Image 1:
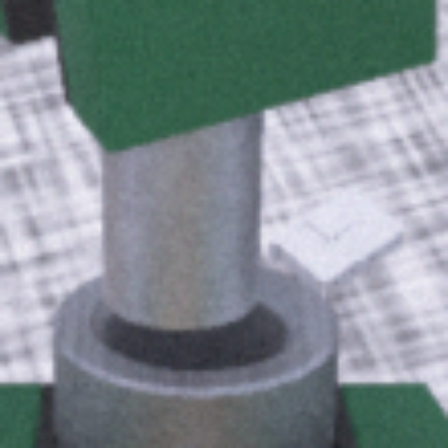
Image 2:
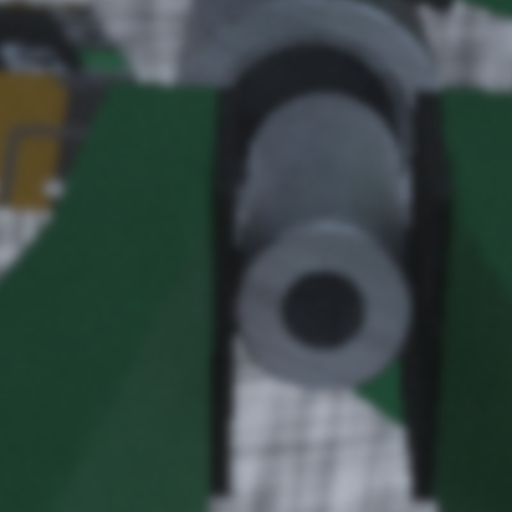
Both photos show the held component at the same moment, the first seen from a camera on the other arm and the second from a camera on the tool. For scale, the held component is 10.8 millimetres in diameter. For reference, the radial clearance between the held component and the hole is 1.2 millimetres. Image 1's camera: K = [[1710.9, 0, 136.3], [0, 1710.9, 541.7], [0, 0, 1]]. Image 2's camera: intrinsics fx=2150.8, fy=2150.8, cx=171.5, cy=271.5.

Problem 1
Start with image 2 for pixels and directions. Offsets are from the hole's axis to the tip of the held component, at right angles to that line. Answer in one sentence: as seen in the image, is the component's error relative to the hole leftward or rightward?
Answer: Its error is rightward.
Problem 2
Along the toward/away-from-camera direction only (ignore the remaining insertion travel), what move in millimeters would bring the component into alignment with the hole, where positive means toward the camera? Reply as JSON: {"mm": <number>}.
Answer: {"mm": 2}
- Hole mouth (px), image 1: [196, 318]
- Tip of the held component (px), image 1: [181, 294]
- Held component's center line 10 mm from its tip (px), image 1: [181, 157]
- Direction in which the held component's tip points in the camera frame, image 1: [0.01, 0.83, 0.56]
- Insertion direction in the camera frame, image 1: [0.00, 0.82, 0.58]
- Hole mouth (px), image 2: [309, 134]
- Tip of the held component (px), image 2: [323, 166]
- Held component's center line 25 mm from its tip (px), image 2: [323, 283]
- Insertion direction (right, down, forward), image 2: [0.04, -0.34, 0.94]
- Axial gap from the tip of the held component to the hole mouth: 3 mm
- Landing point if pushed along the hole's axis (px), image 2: [322, 155]
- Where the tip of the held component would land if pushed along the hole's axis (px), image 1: [180, 328]
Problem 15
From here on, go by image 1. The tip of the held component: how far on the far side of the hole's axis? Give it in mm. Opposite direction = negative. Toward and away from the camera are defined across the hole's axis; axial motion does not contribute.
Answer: -2
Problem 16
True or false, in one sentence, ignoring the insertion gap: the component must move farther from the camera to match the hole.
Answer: True, it must move farther from the camera.
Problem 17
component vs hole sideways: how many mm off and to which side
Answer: 1 mm, left
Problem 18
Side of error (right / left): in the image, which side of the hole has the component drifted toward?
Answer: Left
